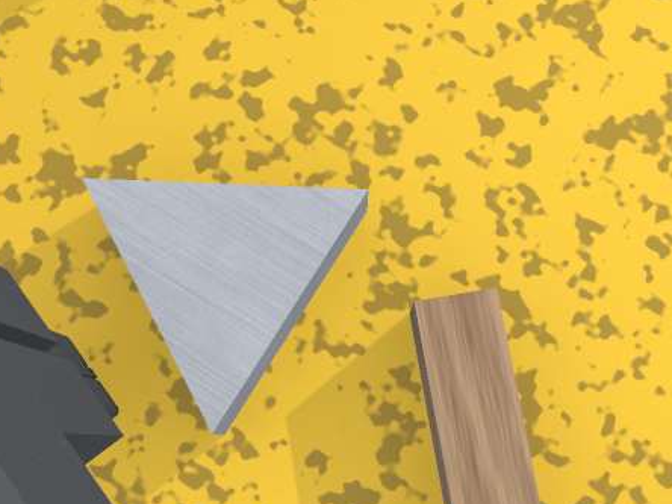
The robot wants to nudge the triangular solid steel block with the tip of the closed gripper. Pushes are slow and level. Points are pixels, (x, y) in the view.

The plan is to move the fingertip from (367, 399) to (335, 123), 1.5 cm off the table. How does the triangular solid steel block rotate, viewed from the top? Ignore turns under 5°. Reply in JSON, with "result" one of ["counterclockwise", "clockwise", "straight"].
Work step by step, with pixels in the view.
In the view, it goes mostly up.
The center of mass is at (226, 272).
The push's line passes right of the center of mass.
Pushing up, right of the center of mass, turns it counterclockwise.
Answer: {"result": "counterclockwise"}
